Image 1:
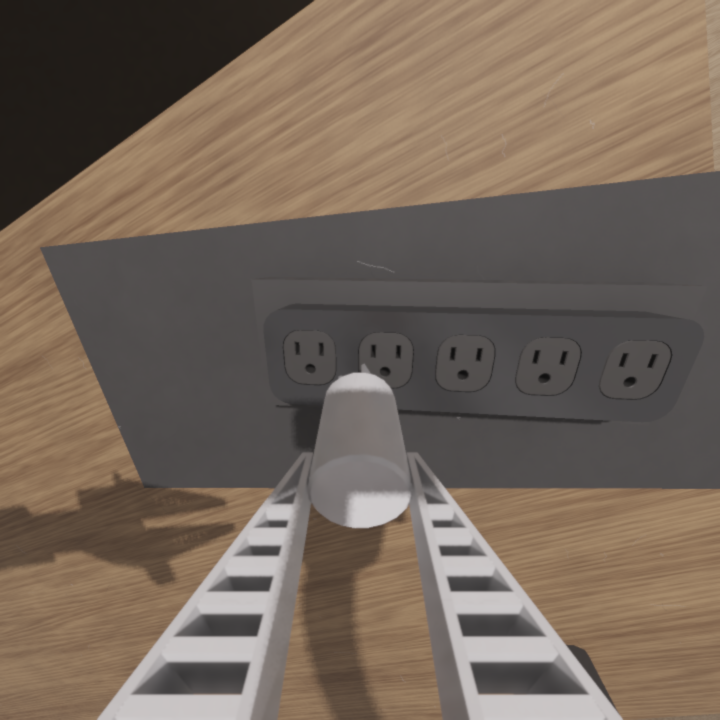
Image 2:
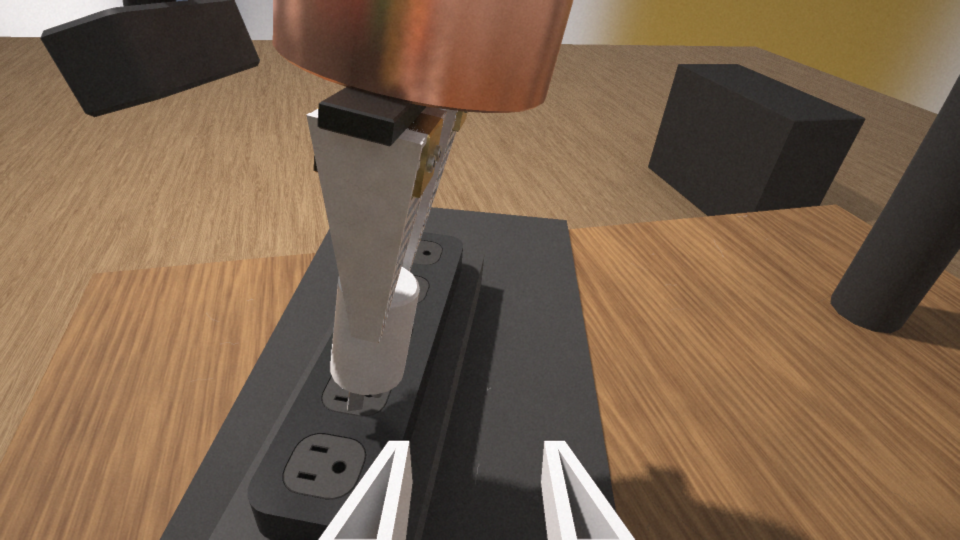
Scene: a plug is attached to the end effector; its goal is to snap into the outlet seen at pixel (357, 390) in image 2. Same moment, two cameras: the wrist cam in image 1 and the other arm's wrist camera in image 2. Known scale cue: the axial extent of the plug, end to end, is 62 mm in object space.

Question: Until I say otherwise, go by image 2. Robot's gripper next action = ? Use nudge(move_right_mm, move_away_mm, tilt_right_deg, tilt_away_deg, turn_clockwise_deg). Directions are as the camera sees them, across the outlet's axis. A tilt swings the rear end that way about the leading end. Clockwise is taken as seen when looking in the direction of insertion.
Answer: nudge(-2.3, 14.0, -9, -2, 30)
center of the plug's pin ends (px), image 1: [360, 382]
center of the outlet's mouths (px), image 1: [385, 361]
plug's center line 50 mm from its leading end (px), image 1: [360, 463]
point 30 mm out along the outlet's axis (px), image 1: [385, 386]
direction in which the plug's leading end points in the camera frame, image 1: [0.00, -0.45, 0.89]
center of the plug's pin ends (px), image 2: [363, 396]
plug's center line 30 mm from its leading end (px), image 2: [370, 345]
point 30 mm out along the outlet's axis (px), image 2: [353, 344]
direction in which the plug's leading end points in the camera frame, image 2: [-0.21, 0.83, 0.52]
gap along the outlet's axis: 11.3 mm
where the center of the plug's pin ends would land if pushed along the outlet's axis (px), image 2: [364, 413]
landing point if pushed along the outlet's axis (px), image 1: [361, 373]
